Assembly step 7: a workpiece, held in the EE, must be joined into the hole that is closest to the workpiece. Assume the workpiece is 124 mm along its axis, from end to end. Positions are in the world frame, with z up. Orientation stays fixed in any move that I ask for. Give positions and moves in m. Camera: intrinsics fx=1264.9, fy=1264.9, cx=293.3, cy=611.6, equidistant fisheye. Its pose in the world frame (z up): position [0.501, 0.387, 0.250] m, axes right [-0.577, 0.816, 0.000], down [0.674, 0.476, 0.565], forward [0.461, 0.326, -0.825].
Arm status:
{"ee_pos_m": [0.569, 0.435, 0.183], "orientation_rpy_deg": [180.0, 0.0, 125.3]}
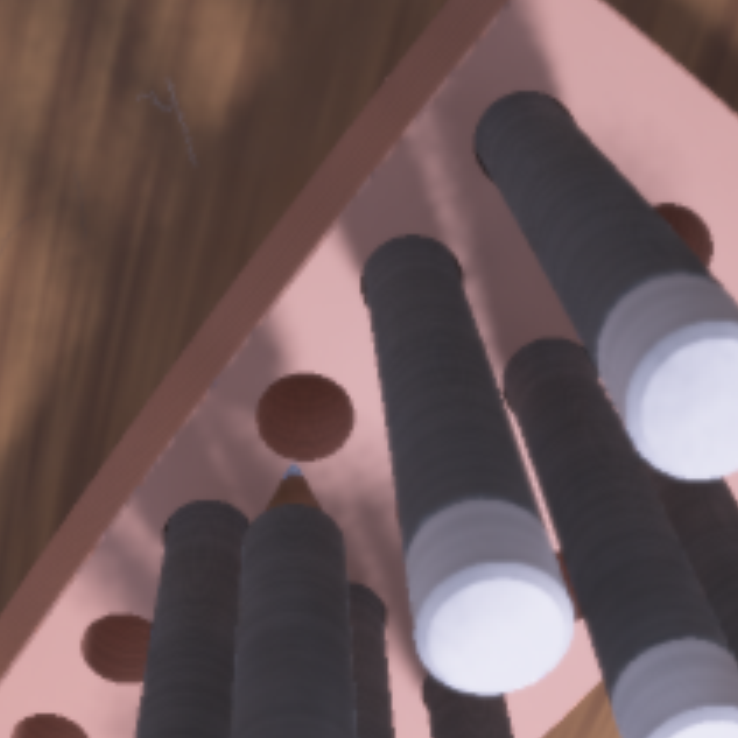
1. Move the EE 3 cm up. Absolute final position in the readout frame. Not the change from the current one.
[0.569, 0.435, 0.213]
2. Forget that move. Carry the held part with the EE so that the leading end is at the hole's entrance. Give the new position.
[0.564, 0.434, 0.176]
